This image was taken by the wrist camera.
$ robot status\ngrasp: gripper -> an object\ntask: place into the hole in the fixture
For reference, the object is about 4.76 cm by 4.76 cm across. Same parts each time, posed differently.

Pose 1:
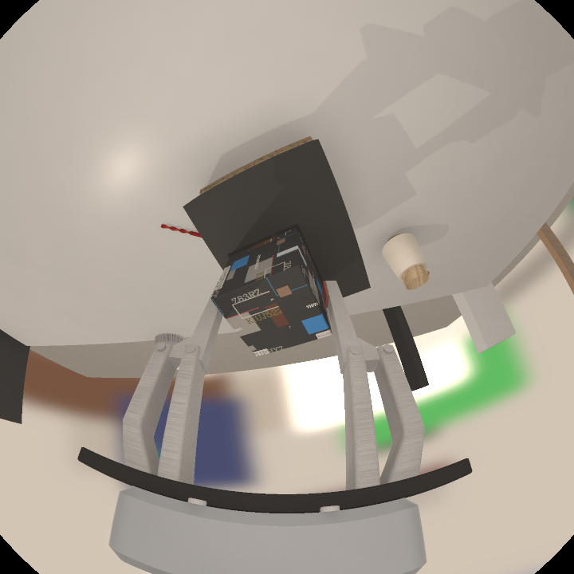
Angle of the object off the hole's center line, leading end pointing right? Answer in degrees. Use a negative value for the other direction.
+1

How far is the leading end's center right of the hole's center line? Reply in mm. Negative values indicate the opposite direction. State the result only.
+0.1
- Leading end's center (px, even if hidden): (278, 271)
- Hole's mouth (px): (277, 270)
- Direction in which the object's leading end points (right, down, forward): [0.01, -0.57, 0.82]

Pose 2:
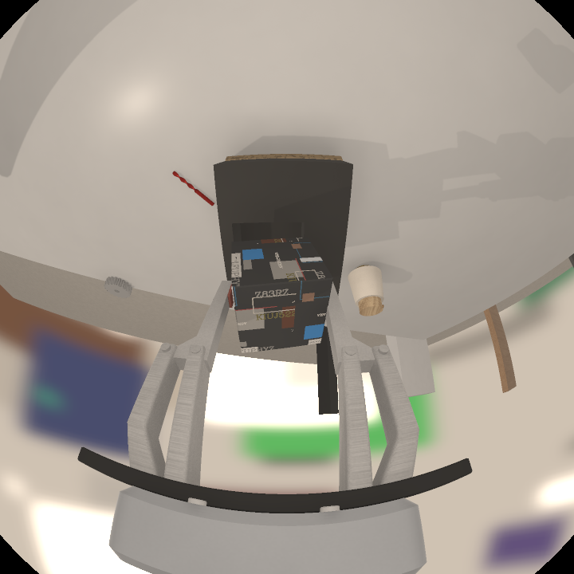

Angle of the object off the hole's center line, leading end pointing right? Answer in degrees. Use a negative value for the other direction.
-11

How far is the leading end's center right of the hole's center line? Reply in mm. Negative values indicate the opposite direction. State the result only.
+2.6
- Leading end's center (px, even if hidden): (270, 271)
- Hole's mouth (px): (268, 254)
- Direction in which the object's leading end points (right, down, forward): [-0.19, -0.59, 0.78]

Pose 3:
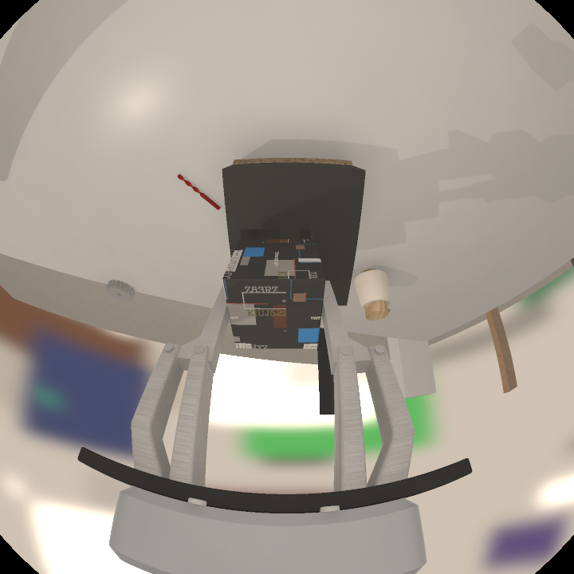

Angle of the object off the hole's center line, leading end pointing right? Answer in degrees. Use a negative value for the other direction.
0

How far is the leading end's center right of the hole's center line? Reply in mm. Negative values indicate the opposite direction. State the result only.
0.0
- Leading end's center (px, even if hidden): (277, 271)
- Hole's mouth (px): (278, 261)
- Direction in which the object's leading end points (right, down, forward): [0.00, -0.56, 0.83]

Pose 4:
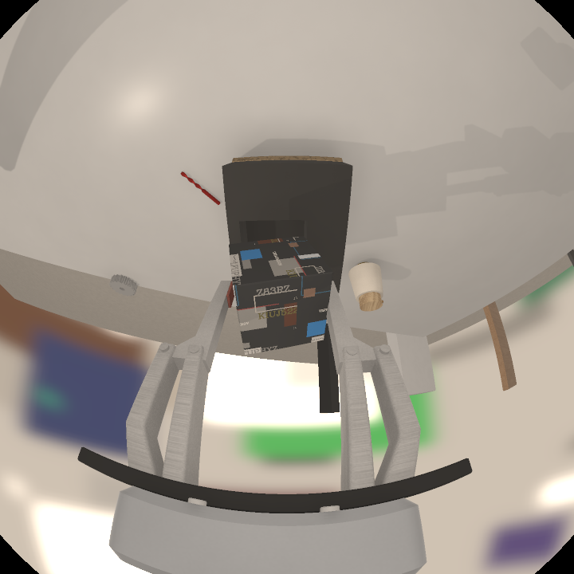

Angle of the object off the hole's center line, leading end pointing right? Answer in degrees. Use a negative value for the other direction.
-14

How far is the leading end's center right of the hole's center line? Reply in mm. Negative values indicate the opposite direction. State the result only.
-2.1
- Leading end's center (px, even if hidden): (268, 272)
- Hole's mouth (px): (273, 251)
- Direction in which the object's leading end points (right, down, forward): [-0.25, -0.55, 0.80]

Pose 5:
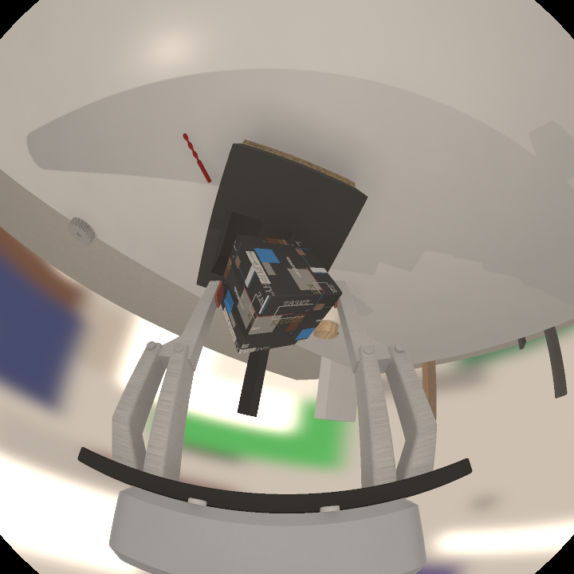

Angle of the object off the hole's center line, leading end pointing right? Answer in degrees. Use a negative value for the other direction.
-28

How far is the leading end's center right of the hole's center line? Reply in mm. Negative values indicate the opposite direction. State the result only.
+7.4
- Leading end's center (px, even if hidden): (259, 267)
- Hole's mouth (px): (251, 254)
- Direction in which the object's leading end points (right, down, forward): [-0.42, -0.71, 0.57]

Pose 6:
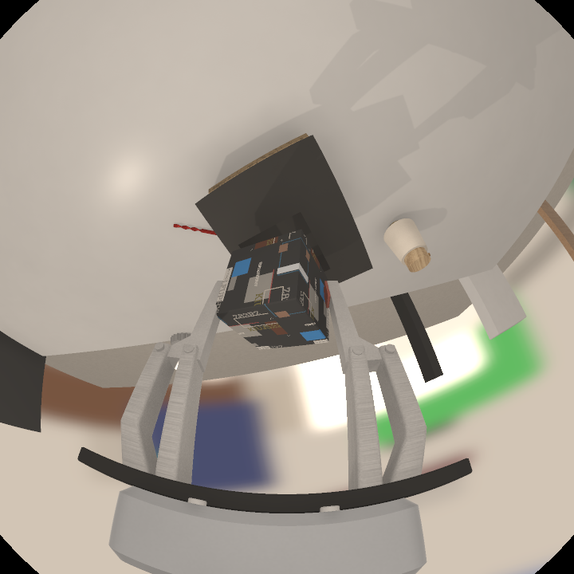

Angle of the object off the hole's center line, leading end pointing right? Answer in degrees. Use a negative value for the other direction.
+5

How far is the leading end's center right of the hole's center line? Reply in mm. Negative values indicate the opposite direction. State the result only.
-2.1
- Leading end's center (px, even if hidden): (282, 265)
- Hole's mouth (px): (285, 256)
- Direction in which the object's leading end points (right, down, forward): [0.09, -0.79, 0.60]

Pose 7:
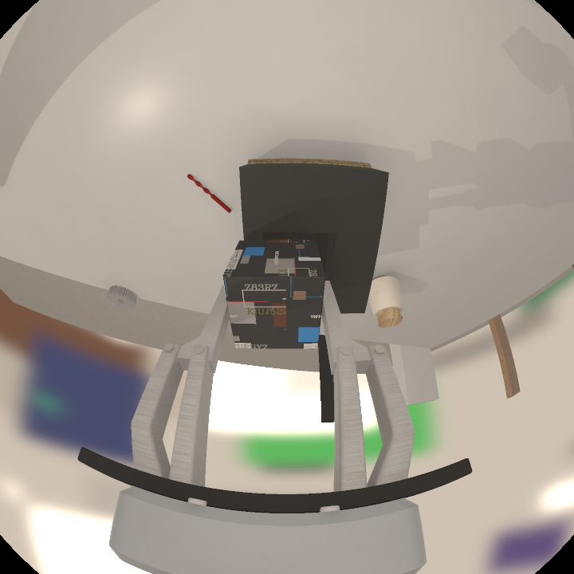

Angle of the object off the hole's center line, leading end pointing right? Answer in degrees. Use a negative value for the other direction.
0

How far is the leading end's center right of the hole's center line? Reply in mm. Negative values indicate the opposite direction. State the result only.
-12.8
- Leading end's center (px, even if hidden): (277, 272)
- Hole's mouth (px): (296, 267)
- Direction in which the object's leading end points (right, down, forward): [0.00, -0.54, 0.84]

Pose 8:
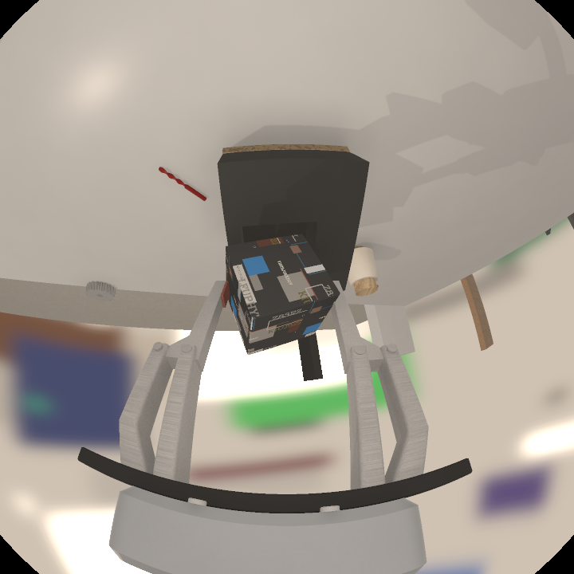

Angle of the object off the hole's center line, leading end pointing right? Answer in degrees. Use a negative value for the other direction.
-13

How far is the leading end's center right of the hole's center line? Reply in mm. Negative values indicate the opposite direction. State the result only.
-13.2
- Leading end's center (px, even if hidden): (261, 265)
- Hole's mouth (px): (279, 255)
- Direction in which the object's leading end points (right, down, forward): [-0.39, -0.78, 0.49]
